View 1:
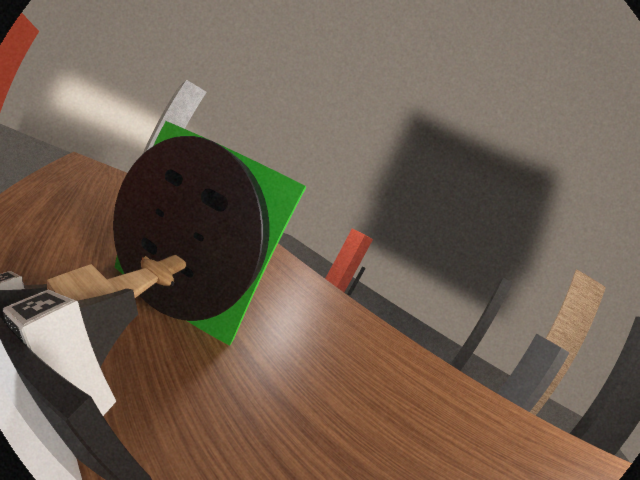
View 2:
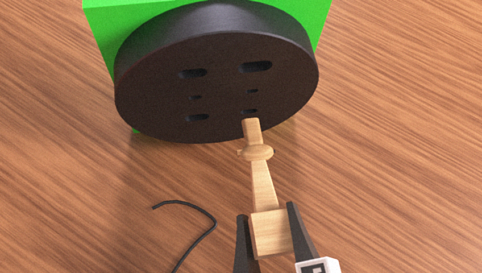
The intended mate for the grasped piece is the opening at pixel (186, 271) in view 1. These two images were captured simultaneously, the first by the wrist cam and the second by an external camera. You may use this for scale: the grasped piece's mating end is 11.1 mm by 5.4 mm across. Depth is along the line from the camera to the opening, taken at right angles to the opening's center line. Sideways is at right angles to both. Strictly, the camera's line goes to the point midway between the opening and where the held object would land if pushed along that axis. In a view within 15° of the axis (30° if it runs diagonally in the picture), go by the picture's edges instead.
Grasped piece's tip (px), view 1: (179, 261)
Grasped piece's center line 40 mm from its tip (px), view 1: (135, 282)
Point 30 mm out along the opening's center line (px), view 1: (160, 283)
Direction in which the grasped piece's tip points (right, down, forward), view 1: [-0.03, -0.15, 0.99]
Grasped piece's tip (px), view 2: (249, 120)
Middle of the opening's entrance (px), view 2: (249, 111)
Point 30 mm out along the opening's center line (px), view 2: (257, 152)
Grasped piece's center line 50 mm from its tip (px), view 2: (264, 196)
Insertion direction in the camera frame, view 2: [-0.16, -0.89, 0.42]
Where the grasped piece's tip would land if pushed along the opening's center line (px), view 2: (247, 105)
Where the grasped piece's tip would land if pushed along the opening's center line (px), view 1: (187, 258)
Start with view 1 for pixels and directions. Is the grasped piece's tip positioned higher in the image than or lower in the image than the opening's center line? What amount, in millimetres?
Higher, 7.2 mm
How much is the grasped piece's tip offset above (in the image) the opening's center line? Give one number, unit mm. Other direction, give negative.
7.2
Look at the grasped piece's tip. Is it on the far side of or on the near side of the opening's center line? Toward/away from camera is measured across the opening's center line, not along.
Near side
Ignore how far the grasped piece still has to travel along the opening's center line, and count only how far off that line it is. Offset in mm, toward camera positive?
5.1 mm
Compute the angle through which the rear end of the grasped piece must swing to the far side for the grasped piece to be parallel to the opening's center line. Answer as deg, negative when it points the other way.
-2
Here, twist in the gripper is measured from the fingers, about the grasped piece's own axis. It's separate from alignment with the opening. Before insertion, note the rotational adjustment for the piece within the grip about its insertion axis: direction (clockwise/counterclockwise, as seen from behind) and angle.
Counterclockwise, 27°
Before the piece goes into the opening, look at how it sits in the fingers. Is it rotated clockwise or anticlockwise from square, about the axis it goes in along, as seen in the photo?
It's rotated clockwise from square.
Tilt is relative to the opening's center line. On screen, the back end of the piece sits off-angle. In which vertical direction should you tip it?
Up
